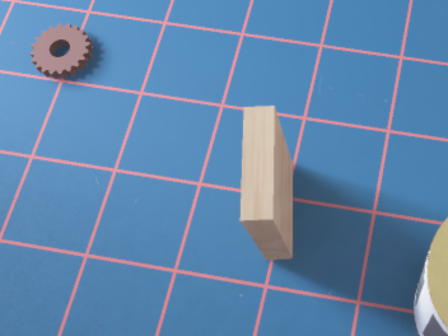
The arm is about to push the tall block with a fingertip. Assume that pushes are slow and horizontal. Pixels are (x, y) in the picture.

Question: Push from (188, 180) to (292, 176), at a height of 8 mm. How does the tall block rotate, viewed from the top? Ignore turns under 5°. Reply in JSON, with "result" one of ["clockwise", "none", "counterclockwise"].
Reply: {"result": "clockwise"}
